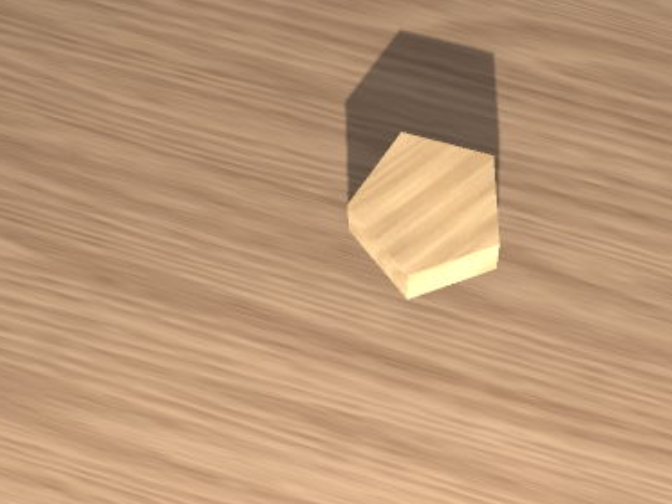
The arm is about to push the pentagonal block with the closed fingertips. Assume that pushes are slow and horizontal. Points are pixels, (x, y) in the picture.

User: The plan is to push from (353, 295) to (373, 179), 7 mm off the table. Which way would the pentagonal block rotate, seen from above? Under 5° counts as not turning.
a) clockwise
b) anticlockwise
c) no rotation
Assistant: a
